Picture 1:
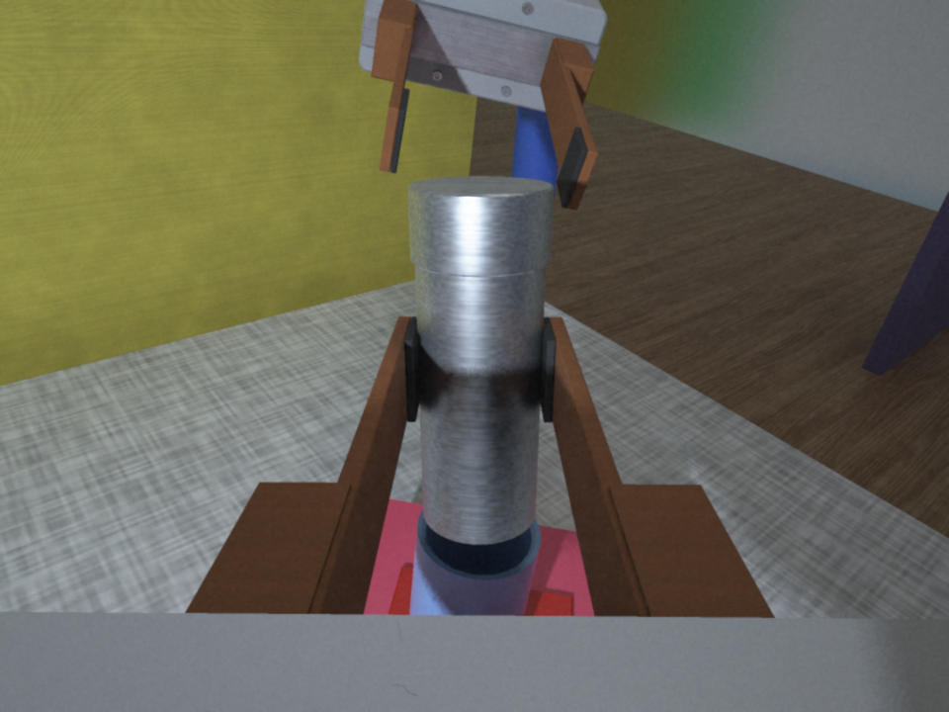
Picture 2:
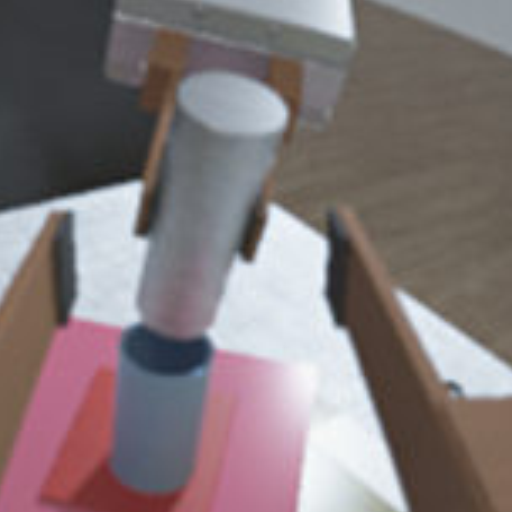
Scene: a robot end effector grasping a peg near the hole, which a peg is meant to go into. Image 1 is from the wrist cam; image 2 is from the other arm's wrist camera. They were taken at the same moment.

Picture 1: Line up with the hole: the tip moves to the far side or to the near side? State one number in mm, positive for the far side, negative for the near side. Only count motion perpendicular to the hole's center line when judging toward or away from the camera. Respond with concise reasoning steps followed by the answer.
Picture 1: tip at (479, 509), hole at (479, 529)
Picture 2: tip at (176, 305), hole at (166, 346)
Let g be the gap along the axis, d the offset away from picture 1's camera, and s the offset to the right in picture 1
s ≈ -0.9 mm
In picture 1 it looks 5.5 mm out along the axis: 0.69 g + 0.72 d = 5.5
In picture 2 it looks 15.5 mm out along the axis: 0.79 g - 0.61 d + 0.08 s = 15.5
Solving: g = 14.7 mm, d = -6.5 mm
Final answer: +6.5

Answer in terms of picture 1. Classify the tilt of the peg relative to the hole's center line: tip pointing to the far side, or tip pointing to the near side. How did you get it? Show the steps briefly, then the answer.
Tip at (479, 509)
50 mm back along its center line: (480, 344)
If it were straight, that would be at (501, 361)
The difference has a component of 17.7 px to the far side
At about 2.08 px/mm, that's 17.7 / 2.08 = 8.5 mm
Its upper end leans asin(8.5 / 50) = 10° that way, so its tip points to the near side
Final answer: near side
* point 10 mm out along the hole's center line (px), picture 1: (483, 505)
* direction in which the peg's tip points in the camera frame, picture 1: [0.00, 0.93, 0.37]
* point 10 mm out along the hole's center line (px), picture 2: (169, 325)
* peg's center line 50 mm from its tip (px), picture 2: (204, 203)
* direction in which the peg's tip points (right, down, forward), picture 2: [-0.20, 0.72, 0.66]
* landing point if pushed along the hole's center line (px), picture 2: (172, 336)
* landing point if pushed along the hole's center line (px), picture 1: (473, 545)
